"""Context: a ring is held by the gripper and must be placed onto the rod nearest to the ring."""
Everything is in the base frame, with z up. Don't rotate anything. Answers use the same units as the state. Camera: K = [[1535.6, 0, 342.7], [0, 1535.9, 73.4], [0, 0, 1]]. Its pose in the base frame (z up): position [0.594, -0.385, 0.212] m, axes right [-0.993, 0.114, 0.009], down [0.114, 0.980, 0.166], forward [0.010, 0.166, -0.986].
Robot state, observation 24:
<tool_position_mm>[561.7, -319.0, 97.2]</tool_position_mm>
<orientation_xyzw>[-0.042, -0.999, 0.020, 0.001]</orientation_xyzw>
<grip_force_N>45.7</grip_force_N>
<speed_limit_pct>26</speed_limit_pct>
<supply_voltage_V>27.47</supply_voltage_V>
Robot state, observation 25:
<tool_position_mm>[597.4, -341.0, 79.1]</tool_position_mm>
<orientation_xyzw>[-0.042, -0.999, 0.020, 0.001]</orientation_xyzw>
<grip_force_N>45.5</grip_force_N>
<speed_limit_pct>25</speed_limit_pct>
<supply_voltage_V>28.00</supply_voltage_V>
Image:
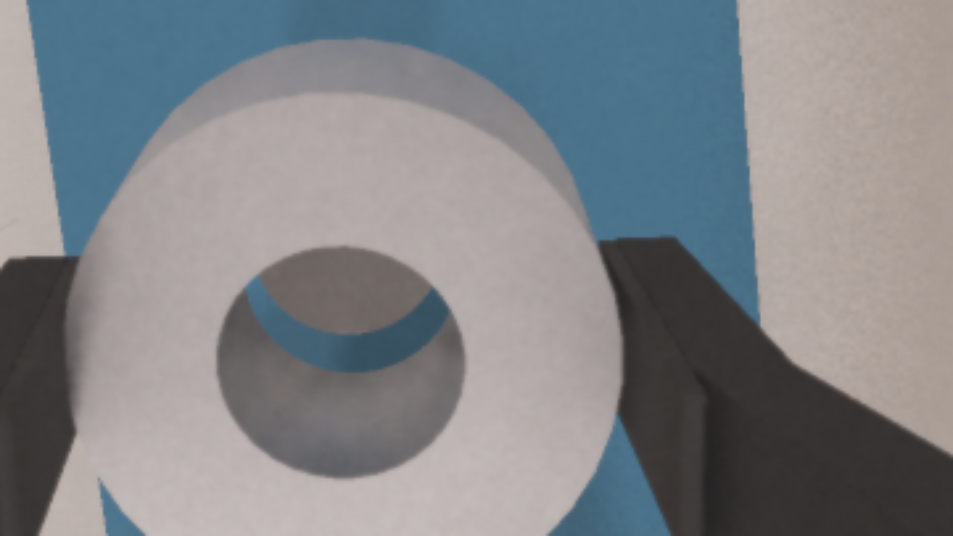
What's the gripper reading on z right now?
79.1 mm
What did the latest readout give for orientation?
[-0.042, -0.999, 0.020, 0.001]
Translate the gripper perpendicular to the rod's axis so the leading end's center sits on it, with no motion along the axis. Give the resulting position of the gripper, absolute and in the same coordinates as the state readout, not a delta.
[597.5, -341.0, 79.1]
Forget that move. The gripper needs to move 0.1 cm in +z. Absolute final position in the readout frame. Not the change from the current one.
[597.4, -341.0, 80.1]
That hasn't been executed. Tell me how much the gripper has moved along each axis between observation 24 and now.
[35.7, -22.0, -18.1]
